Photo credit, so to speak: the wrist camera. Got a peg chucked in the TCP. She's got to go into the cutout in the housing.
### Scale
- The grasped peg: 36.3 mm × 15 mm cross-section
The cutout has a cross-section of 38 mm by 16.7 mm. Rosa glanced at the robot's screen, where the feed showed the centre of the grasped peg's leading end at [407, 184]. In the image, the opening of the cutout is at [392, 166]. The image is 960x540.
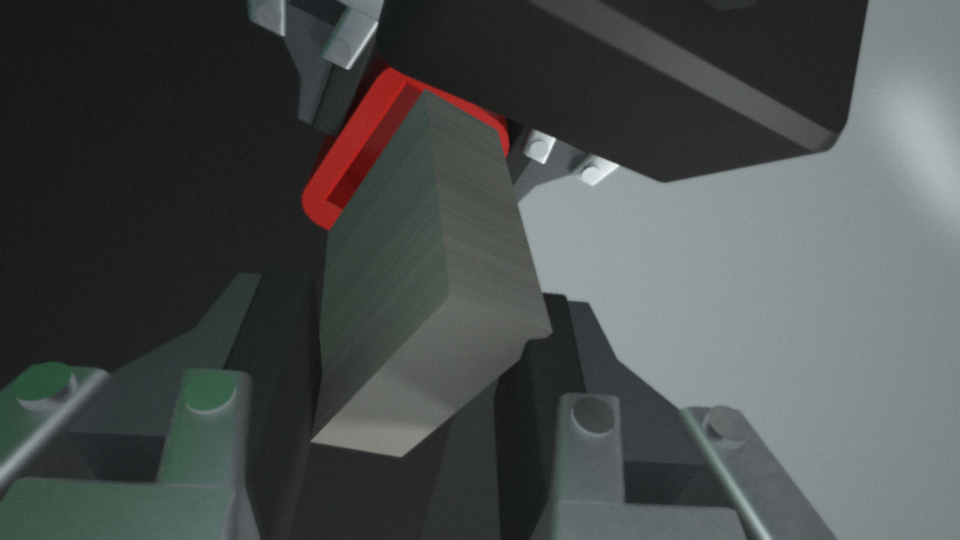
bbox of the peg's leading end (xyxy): [328, 88, 497, 257]
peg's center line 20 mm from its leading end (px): [412, 260]
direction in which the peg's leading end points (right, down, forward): [-0.13, -0.73, 0.67]
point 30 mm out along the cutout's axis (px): [378, 243]
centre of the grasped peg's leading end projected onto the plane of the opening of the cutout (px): [417, 116]
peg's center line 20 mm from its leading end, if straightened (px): [398, 251]
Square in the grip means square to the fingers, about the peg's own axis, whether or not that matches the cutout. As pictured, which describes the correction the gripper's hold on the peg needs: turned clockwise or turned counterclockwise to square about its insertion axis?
It needs to be turned counterclockwise.
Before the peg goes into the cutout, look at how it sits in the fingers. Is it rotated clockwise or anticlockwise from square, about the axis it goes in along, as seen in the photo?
It's rotated clockwise from square.
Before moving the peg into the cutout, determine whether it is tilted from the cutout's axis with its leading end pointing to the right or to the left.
left
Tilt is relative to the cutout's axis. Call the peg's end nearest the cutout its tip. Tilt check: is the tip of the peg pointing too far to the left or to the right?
left
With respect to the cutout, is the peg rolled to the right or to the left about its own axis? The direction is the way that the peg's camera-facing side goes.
left
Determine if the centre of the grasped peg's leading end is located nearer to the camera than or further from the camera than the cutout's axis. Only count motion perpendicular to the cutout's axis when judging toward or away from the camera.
nearer
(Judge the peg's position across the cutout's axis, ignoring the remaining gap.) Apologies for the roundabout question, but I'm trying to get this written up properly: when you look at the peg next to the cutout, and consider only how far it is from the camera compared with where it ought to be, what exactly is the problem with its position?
It's too close to the camera
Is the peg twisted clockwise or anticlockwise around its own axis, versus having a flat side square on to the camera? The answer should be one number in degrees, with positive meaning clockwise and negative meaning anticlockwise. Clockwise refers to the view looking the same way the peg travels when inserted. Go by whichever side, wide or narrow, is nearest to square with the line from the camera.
33
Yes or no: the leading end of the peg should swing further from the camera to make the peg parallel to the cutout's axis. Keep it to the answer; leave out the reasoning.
yes
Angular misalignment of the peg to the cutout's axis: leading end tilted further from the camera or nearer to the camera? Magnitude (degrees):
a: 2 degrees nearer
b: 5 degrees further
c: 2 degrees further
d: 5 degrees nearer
d
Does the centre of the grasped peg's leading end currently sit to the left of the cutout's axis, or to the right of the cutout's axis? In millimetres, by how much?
3.7 mm right
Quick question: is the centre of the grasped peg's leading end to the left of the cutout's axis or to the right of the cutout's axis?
right
